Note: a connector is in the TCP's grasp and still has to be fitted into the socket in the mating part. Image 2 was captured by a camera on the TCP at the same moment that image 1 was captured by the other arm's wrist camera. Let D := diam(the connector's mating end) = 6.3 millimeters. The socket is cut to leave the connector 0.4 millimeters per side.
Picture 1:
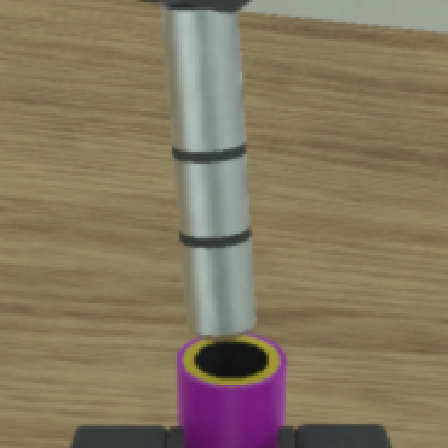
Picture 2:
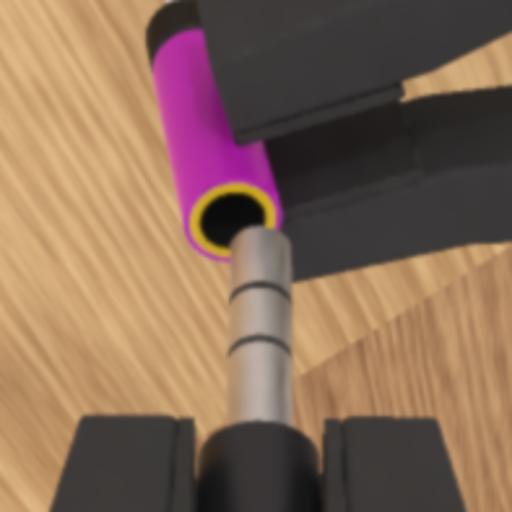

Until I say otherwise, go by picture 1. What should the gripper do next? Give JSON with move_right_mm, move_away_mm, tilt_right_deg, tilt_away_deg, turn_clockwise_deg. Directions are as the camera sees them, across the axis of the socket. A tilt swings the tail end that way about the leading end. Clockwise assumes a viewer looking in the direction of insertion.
{"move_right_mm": 0.9, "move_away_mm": 2.2, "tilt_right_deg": 4, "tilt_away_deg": -10, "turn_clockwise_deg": 0}
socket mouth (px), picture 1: [231, 359]
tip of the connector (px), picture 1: [222, 332]
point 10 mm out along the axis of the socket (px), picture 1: [231, 265]
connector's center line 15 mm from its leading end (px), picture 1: [210, 170]
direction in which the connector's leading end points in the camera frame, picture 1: [0.05, 0.88, 0.47]
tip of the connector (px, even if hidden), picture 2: [260, 244]
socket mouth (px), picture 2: [232, 220]
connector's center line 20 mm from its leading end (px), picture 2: [259, 384]
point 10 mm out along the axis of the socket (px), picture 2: [246, 277]
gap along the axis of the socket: 4.2 mm
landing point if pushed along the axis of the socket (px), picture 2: [254, 221]
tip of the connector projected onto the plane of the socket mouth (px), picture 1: [222, 372]

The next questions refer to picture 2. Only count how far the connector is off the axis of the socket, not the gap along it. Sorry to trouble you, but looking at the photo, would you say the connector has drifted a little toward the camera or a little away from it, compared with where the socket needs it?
away
